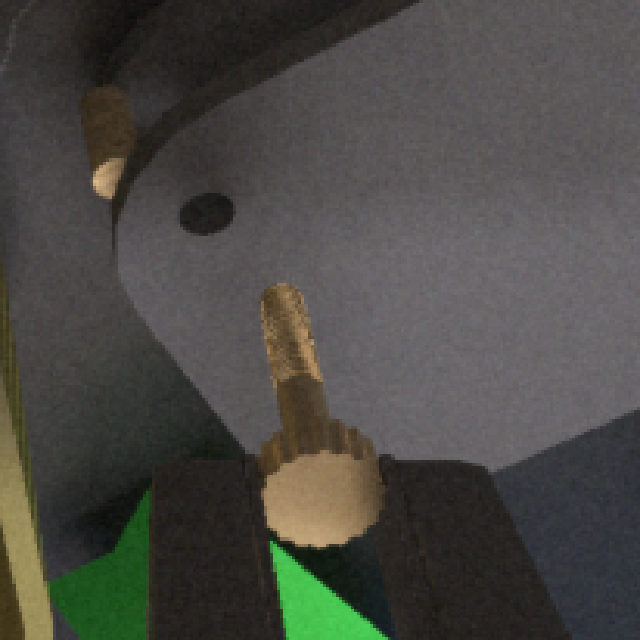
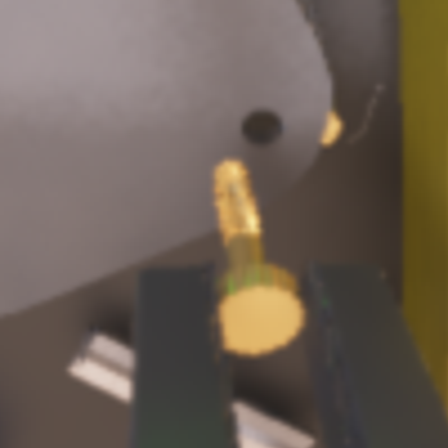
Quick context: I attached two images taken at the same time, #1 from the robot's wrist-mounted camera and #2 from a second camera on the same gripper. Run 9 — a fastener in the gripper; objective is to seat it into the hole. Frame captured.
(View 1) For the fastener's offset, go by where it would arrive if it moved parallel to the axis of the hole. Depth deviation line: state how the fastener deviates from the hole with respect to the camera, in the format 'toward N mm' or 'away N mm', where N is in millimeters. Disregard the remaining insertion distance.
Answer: away 1 mm
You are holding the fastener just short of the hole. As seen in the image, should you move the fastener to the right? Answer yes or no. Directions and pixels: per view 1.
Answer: No
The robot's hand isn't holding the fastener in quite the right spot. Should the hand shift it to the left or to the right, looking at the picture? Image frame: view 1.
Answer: It should shift it to the left.
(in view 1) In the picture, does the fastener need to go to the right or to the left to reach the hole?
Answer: It needs to go to the left.
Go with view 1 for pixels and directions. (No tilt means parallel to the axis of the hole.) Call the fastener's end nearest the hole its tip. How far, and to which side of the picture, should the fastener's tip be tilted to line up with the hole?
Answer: 4° to the left
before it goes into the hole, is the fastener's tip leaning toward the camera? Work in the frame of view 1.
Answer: no
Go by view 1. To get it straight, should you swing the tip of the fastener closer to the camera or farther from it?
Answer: closer
